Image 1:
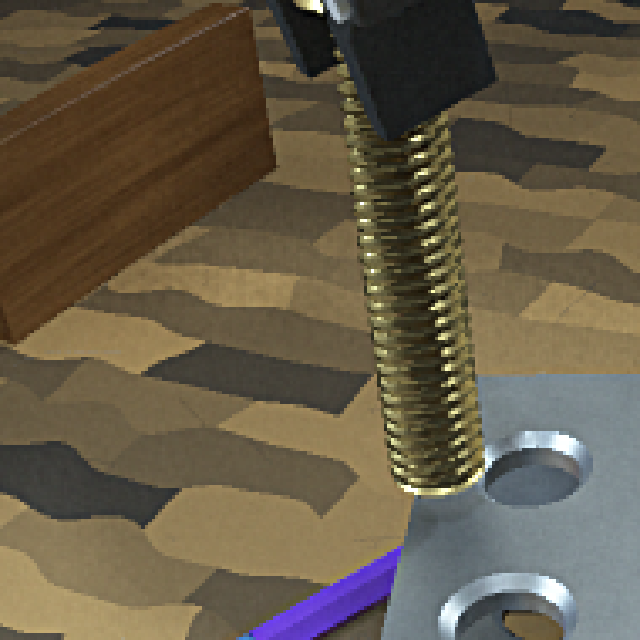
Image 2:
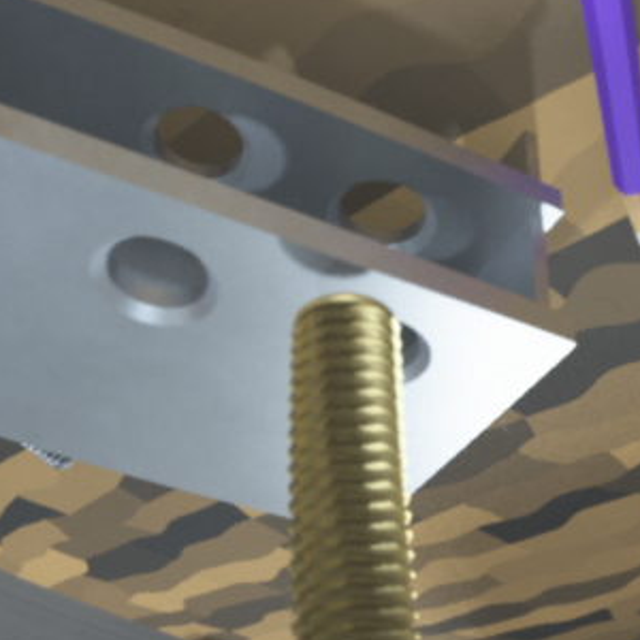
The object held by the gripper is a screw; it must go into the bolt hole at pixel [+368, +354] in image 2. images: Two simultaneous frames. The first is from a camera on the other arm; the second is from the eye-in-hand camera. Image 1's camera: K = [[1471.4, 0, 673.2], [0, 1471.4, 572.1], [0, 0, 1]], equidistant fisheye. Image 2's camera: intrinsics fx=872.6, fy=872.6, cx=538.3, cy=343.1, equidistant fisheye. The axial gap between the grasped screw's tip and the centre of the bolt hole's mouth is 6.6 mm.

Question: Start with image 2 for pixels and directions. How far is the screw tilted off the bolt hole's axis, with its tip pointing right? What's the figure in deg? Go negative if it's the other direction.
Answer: -5
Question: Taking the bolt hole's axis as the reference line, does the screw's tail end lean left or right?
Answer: right
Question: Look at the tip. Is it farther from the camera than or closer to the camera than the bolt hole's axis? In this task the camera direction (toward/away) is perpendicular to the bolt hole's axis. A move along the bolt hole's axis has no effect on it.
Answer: closer
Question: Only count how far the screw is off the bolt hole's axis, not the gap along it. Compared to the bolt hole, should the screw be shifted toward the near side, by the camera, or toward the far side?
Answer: Toward the far side, 16.3 mm.
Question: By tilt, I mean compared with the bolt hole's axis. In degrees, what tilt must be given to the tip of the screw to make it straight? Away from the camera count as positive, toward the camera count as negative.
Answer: +2°
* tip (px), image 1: (438, 473)
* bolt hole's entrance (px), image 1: (531, 467)
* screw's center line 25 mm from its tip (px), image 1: (421, 336)
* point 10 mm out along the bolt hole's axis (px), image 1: (526, 420)
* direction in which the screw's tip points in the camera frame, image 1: [0.03, 0.81, 0.59]
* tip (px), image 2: (344, 322)
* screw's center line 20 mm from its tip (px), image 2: (346, 444)
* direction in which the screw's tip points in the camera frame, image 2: [-0.13, -0.82, 0.55]
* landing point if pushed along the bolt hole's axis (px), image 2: (348, 288)
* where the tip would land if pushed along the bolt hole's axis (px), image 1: (443, 504)
